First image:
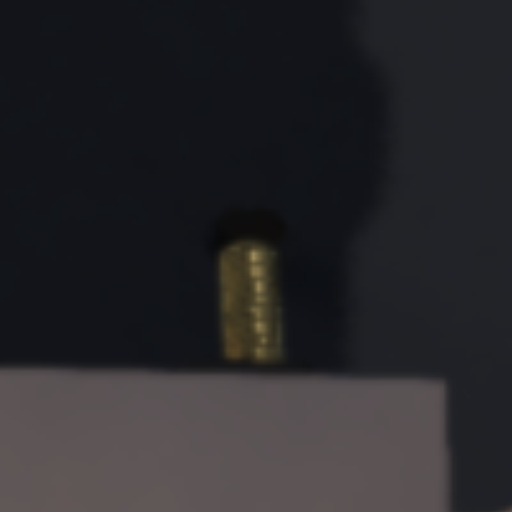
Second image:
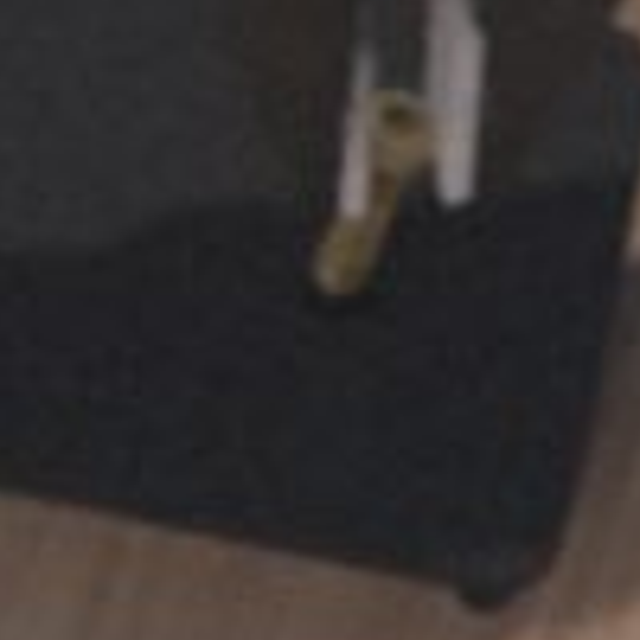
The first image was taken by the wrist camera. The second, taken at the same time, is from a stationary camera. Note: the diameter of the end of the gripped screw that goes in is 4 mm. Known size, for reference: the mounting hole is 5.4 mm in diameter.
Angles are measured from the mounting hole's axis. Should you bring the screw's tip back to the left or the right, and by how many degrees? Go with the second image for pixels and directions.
The right, 12°
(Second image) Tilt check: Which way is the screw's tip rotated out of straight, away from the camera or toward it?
The tip is rotated 9° toward the camera.
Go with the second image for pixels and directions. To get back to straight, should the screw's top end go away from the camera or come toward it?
Toward
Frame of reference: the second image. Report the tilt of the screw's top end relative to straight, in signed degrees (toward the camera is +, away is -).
-9°
